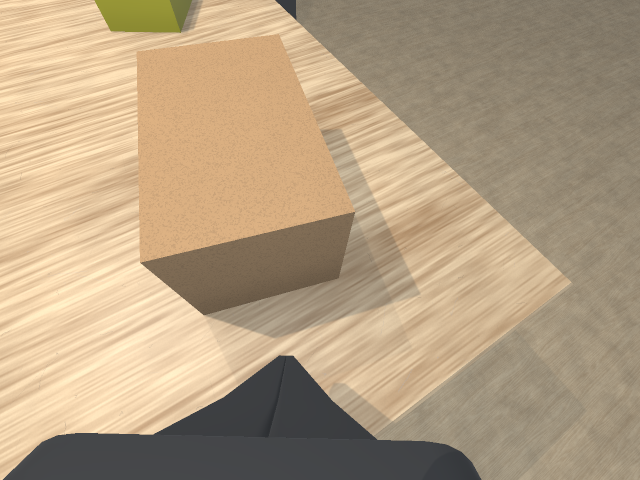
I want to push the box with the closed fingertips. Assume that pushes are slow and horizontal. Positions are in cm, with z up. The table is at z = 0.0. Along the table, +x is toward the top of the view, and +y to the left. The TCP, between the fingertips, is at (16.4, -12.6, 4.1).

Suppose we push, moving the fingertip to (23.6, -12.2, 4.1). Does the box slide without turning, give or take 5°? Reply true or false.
false

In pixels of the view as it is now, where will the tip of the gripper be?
(286, 220)

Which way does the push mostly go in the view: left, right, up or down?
up

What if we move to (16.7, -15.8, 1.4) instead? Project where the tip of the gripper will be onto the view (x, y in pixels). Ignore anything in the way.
(351, 359)

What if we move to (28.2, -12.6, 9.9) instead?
(292, 64)

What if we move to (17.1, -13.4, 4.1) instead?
(304, 342)

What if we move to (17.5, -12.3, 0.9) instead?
(284, 344)

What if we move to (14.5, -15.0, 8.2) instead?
(359, 414)

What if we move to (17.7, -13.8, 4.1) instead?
(313, 329)
